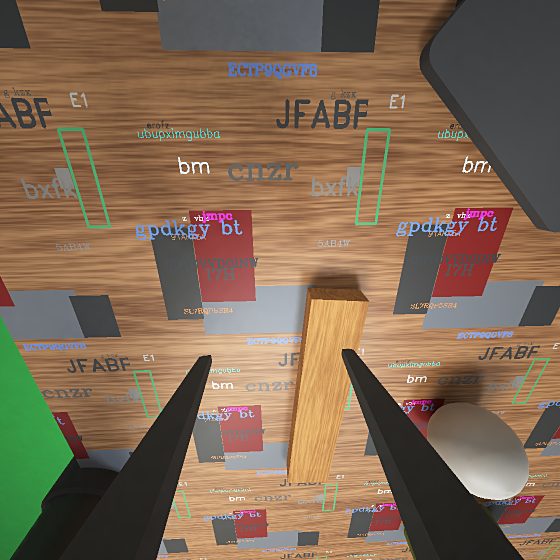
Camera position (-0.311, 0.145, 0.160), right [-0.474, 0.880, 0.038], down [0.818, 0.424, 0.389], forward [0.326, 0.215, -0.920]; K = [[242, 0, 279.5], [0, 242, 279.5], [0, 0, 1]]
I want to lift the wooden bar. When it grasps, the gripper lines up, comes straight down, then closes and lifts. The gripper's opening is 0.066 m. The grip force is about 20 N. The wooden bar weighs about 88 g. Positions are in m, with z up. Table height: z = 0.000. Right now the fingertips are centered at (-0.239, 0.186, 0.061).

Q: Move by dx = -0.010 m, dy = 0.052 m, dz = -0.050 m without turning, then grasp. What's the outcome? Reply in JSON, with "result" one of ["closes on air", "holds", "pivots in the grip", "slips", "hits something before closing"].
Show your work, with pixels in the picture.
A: Open fingertips: (298, 326) and (388, 322)
Their height above the table: 0.012 m
Way in: clear.
The fingers overlap it by 0.007 m from their tips.
Width at the pads: 0.039 m
Once gripped, the pads press on it about 10° from head-on.
Weight: about 88 g
Center of mass: (318, 400), 0.077 m horizontally from the middle of where it's gripped
The pads can hold that.
Answer: {"result": "holds"}

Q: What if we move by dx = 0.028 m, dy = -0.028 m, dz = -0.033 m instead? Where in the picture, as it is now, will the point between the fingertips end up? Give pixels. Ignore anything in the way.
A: (216, 335)

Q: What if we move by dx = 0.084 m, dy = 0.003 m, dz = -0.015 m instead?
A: (221, 430)

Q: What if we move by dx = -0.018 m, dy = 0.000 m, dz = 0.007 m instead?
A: (295, 337)

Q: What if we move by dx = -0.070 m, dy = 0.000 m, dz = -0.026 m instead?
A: (340, 223)

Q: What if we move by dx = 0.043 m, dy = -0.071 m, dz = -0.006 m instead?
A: (118, 357)

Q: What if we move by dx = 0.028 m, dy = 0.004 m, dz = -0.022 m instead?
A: (260, 364)
